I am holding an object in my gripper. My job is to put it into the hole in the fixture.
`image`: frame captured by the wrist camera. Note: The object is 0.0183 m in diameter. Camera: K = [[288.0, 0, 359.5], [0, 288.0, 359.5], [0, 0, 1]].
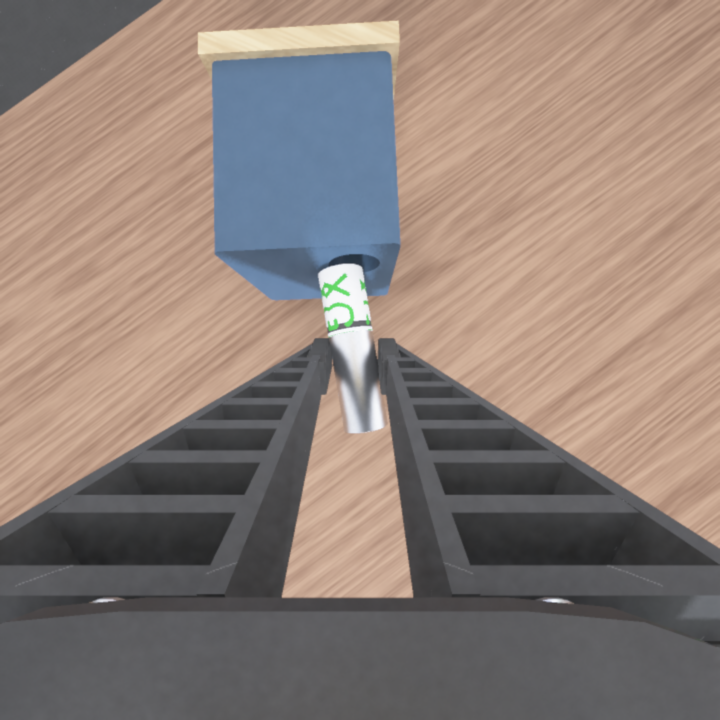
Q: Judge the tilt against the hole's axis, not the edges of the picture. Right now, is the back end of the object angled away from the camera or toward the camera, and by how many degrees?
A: Away from the camera, 2 degrees

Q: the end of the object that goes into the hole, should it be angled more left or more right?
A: right

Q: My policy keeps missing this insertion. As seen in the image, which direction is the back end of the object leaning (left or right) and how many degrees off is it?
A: Right, 7 degrees

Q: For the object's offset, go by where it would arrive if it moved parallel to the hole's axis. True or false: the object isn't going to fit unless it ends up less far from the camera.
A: True

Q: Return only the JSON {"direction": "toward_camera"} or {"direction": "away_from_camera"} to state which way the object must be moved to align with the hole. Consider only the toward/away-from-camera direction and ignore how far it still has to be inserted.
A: {"direction": "toward_camera"}

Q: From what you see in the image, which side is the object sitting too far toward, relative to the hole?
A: The left

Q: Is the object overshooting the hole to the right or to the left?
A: left
